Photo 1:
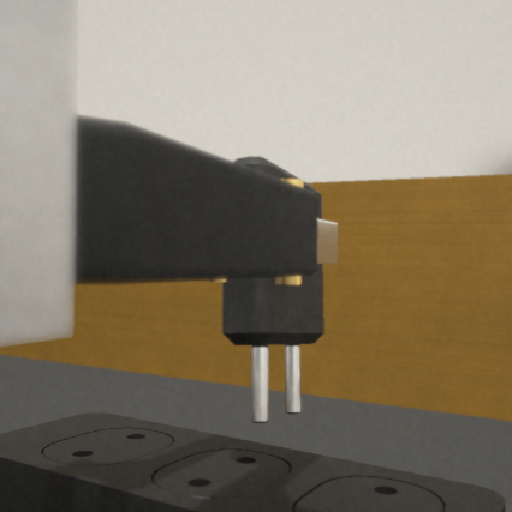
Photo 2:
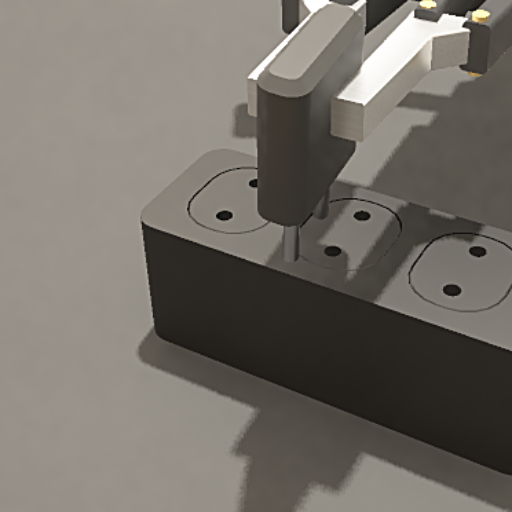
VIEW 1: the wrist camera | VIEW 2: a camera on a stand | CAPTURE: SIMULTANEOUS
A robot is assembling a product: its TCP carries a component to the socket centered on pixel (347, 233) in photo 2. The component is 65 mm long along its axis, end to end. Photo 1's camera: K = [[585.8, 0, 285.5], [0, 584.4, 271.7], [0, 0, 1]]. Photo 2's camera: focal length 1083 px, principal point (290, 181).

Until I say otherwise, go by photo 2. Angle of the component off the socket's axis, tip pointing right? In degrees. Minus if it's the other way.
-2
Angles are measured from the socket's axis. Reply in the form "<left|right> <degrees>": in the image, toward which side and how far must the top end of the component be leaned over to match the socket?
left 2
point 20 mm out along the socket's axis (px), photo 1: (226, 386)
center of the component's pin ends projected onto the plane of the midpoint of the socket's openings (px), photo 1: (276, 454)
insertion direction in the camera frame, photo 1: [-0.03, 1.00, 0.00]
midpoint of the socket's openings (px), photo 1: (224, 470)
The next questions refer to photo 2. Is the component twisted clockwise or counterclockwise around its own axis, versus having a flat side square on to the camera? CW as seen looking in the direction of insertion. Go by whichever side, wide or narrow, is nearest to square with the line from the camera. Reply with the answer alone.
clockwise
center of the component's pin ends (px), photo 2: (306, 236)
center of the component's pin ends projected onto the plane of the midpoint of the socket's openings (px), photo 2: (306, 263)
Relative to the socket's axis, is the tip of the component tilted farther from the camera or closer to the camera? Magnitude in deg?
farther, 6 deg
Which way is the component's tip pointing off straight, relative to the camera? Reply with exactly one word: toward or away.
away
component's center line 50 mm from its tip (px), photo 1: (276, 228)
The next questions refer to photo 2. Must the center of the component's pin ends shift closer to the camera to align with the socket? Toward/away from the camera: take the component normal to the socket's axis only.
no
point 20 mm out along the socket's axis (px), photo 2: (348, 176)
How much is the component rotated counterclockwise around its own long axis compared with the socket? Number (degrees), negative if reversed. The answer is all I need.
+3
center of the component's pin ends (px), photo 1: (277, 417)
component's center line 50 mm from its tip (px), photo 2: (311, 89)
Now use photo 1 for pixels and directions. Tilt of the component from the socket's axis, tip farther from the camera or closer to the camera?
closer
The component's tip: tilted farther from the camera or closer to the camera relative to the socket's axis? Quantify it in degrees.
closer, 6 deg
